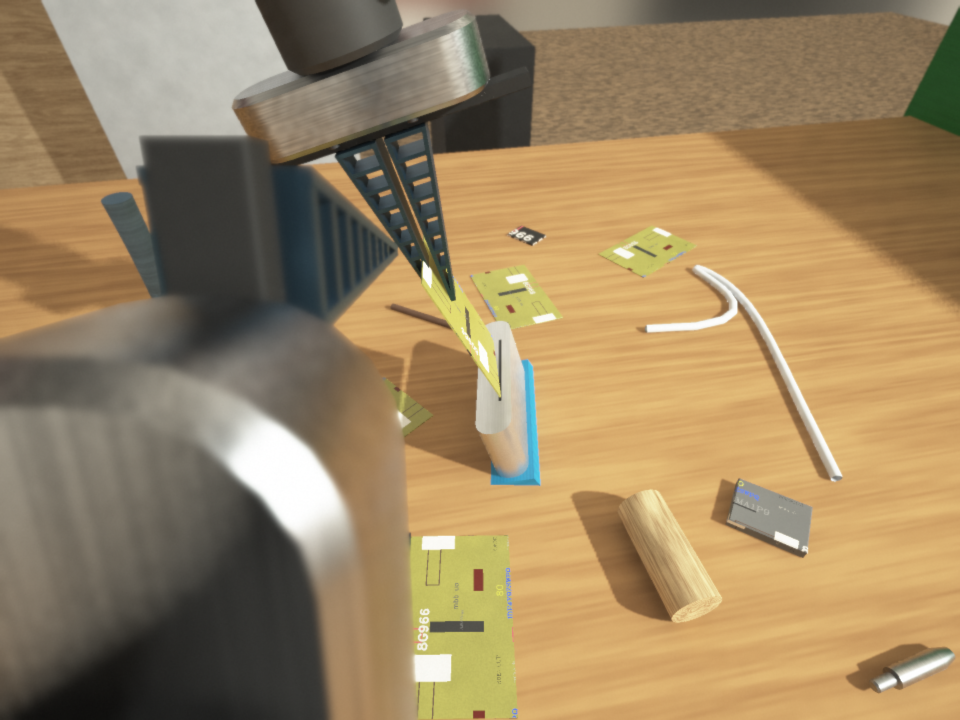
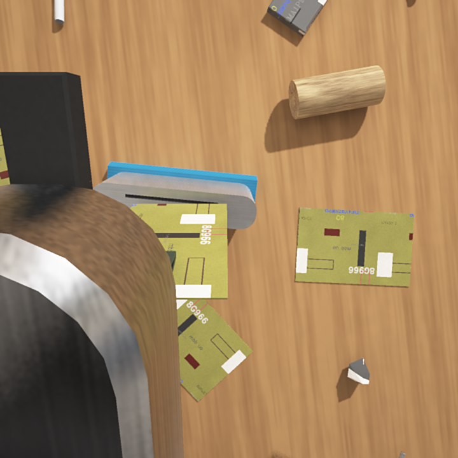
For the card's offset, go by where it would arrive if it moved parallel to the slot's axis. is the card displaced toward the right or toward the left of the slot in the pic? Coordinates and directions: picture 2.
toward the right

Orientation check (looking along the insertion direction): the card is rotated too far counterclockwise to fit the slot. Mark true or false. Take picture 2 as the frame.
True

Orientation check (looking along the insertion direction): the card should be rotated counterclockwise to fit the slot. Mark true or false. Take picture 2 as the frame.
False

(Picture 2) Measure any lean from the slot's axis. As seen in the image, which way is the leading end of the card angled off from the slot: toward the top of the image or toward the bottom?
top

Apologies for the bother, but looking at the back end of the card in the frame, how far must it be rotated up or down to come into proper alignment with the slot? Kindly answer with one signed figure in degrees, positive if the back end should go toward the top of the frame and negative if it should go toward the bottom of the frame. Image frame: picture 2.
+10.3°
